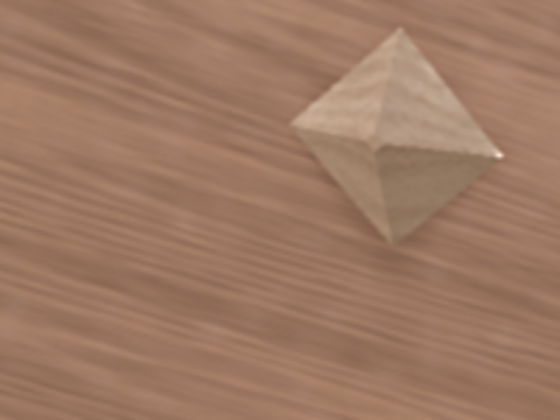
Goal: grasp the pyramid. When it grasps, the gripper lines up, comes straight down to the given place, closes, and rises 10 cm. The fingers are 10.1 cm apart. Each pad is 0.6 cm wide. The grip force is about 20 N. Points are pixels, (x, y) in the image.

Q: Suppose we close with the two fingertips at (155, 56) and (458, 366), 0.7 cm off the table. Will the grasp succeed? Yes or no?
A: No
